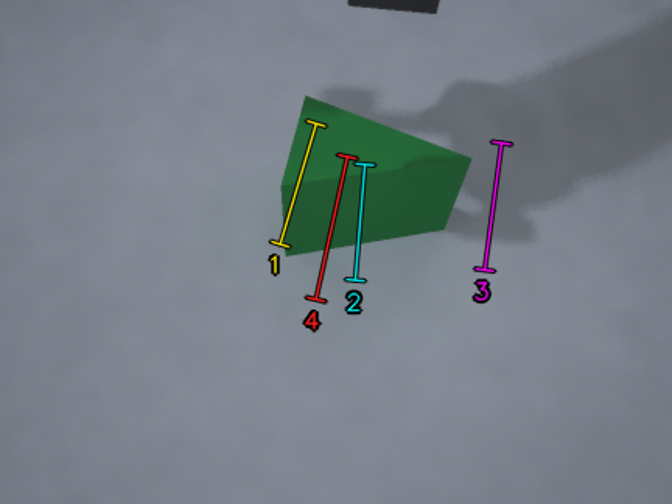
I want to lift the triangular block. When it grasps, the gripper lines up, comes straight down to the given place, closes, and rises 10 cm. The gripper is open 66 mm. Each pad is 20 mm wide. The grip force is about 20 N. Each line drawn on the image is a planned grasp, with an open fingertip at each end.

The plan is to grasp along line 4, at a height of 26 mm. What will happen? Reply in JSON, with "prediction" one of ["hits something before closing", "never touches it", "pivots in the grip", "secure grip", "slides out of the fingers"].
{"prediction": "hits something before closing"}
